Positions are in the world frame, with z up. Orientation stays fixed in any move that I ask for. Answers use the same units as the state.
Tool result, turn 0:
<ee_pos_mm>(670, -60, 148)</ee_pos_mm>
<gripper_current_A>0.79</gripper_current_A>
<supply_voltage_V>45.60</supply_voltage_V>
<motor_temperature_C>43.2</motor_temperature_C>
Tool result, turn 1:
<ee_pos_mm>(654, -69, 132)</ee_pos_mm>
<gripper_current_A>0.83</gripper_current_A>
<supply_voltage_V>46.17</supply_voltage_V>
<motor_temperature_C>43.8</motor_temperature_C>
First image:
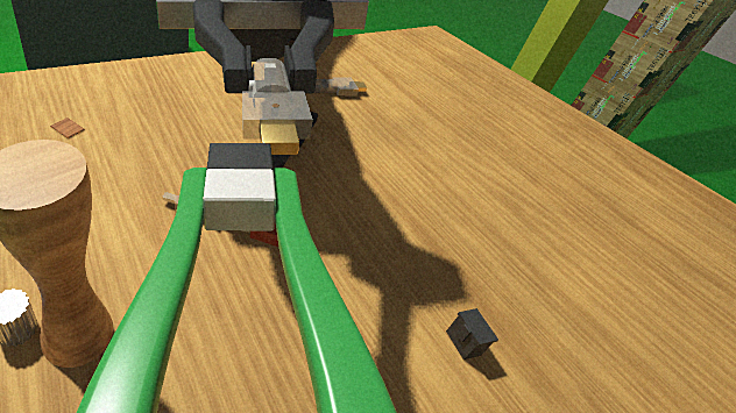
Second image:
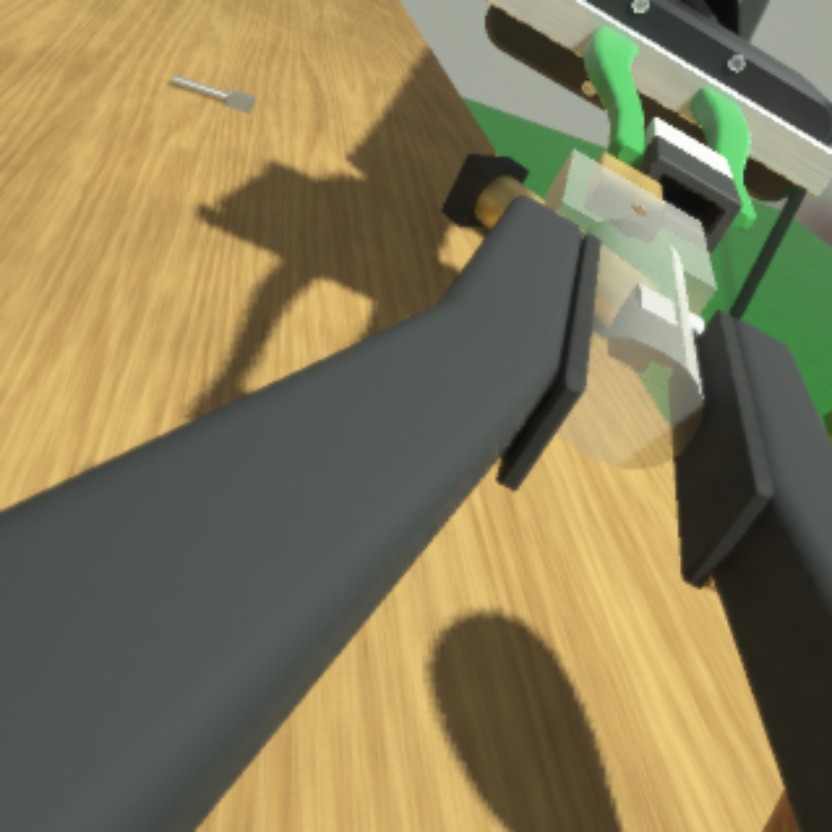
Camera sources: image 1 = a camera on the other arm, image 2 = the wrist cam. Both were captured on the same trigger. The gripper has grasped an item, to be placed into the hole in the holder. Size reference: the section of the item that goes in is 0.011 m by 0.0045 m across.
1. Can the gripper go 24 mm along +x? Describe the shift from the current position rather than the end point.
(24, 0, 0)

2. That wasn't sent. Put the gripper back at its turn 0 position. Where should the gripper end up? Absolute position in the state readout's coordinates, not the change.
(670, -60, 148)
